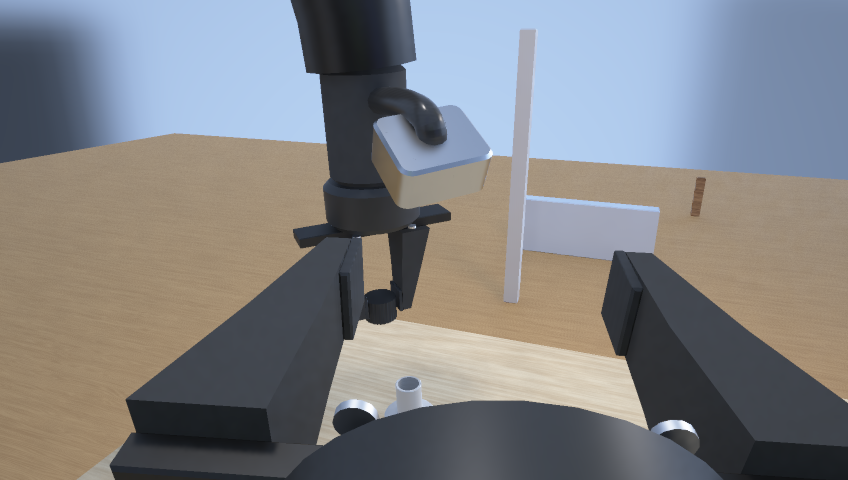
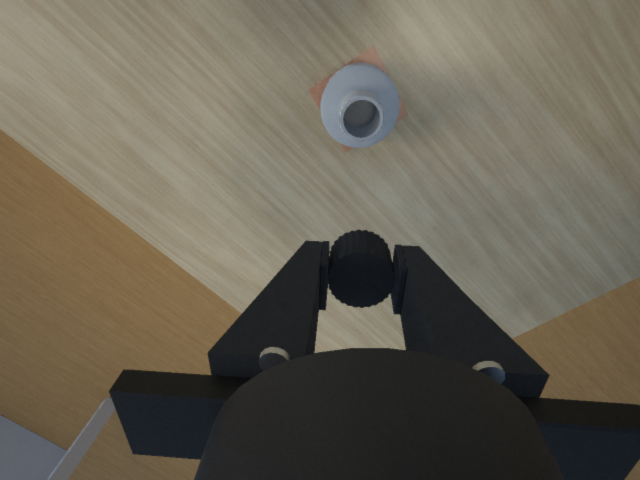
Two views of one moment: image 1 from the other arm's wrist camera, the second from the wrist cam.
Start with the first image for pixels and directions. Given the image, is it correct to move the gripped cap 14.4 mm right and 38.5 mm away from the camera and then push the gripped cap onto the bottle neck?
No. That move goes the wrong way. Move the gripped cap 14.4 mm right and 38.5 mm toward the camera. Then push it straight on.
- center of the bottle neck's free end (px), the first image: (408, 383)
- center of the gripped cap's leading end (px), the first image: (381, 316)
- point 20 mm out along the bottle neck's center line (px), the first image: (406, 356)
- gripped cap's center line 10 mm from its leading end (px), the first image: (380, 302)
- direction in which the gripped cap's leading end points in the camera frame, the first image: [0.03, 0.92, 0.39]
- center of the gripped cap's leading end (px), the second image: (359, 256)
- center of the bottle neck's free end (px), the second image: (361, 119)
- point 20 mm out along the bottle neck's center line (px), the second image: (363, 131)
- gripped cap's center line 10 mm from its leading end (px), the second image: (360, 272)
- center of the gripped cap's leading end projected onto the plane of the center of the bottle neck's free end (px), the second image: (357, 223)
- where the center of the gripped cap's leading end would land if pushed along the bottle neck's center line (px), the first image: (383, 349)
